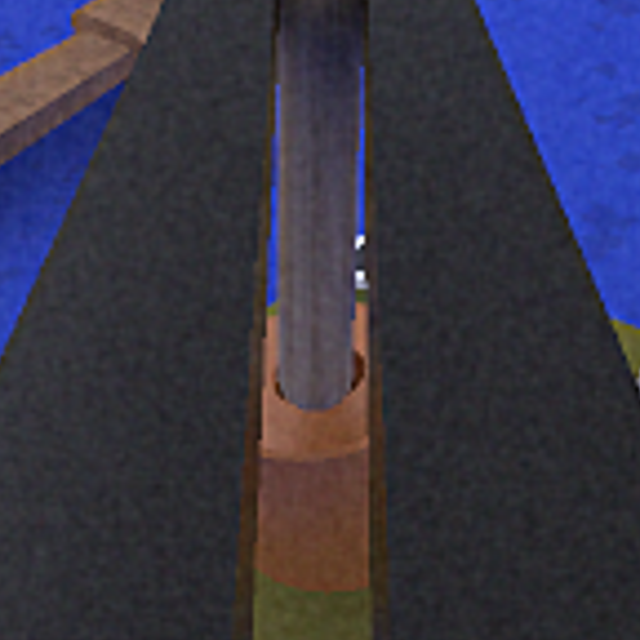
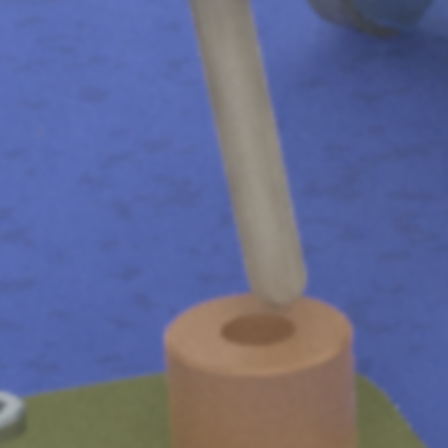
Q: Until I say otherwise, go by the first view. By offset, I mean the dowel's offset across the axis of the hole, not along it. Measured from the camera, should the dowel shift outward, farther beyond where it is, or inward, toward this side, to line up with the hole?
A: Outward
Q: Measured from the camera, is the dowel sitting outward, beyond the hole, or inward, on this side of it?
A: Inward
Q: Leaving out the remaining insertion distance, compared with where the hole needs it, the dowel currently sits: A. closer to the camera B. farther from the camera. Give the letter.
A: A
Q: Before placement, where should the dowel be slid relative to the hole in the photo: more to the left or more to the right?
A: It should be slid more to the right.
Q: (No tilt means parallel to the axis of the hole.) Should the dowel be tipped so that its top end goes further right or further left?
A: left
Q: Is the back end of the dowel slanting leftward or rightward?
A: It slants rightward.
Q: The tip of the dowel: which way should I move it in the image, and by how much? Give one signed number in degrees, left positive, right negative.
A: -10°
